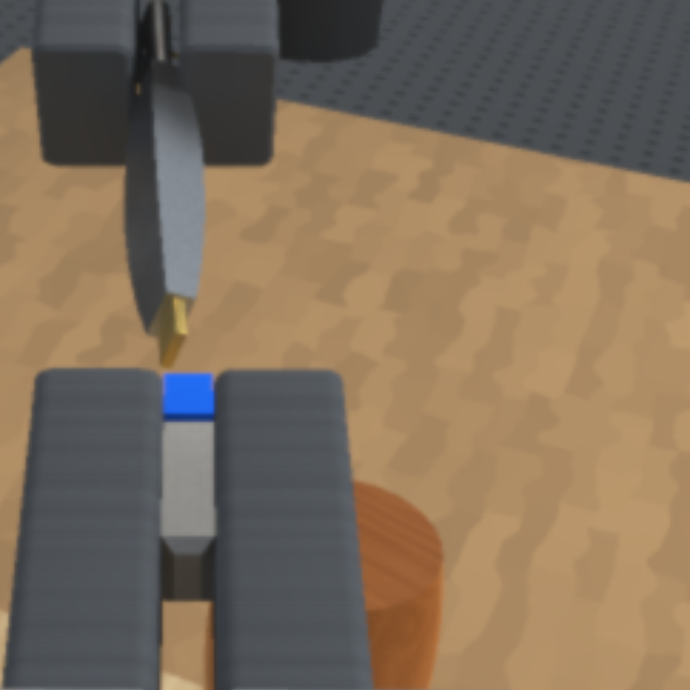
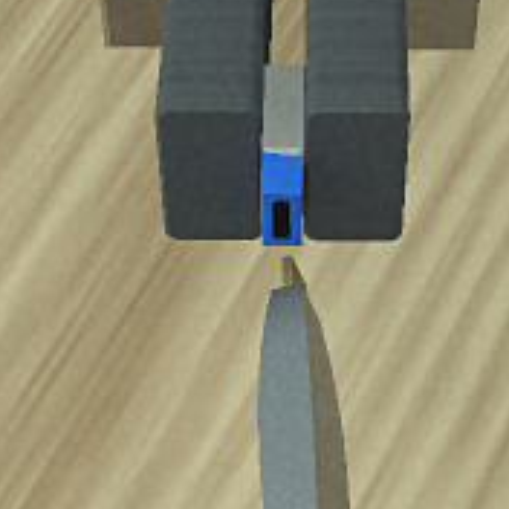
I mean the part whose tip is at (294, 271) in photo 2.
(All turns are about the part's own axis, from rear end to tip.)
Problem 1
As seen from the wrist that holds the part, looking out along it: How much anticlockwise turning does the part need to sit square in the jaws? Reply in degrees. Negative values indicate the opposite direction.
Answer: -20

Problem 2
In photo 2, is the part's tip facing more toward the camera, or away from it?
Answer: Away
